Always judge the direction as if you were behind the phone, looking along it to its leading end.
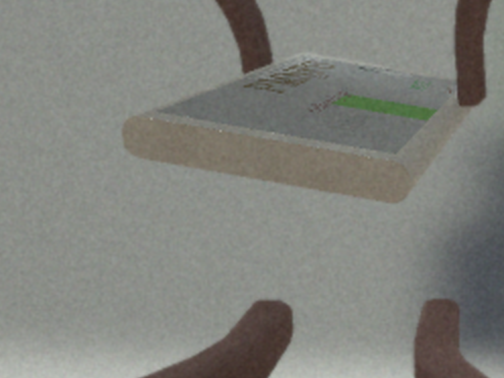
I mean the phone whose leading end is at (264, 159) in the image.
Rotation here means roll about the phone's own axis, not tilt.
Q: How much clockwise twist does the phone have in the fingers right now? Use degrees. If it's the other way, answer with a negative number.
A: -13

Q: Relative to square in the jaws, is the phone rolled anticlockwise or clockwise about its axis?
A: Anticlockwise
